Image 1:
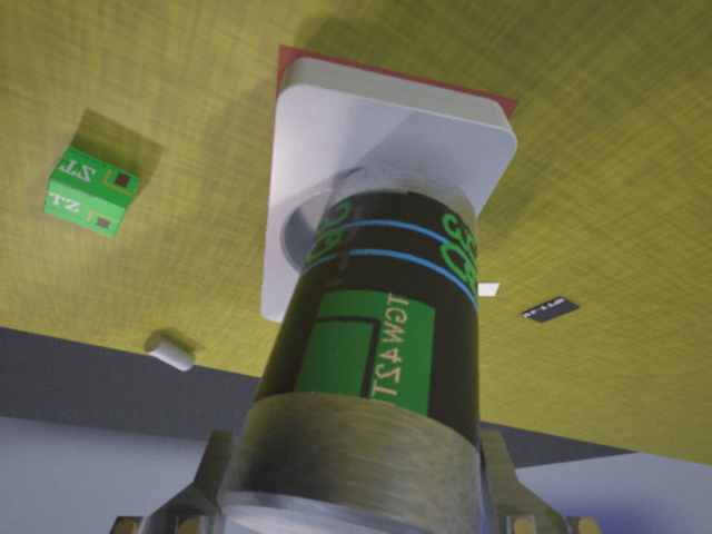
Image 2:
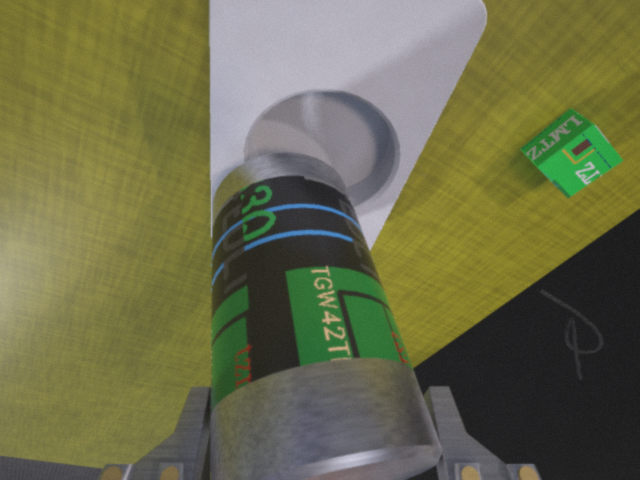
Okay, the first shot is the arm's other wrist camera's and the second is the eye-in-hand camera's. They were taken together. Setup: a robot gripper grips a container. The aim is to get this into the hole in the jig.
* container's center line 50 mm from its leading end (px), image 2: [297, 293]
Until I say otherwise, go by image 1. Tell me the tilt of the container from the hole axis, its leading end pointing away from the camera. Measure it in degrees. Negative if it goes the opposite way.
+1
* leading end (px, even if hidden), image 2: [281, 206]
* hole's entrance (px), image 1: [354, 245]
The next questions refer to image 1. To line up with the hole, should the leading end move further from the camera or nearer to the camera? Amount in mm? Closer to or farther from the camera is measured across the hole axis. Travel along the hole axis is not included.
further, 18.3 mm
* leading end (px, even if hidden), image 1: [398, 225]
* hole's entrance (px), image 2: [321, 164]
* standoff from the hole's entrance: 7.0 mm
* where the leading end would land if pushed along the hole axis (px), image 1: [397, 214]
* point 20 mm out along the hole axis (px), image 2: [322, 193]
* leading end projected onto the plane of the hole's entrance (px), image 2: [282, 196]
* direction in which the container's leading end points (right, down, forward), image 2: [-0.19, -0.74, 0.65]
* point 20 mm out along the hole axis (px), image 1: [353, 278]
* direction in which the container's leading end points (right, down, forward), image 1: [0.19, -0.74, 0.65]
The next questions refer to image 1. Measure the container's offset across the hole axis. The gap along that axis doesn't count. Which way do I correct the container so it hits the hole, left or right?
left
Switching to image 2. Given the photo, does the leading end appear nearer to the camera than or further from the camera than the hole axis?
further
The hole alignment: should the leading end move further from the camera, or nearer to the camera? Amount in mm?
nearer, 21.1 mm
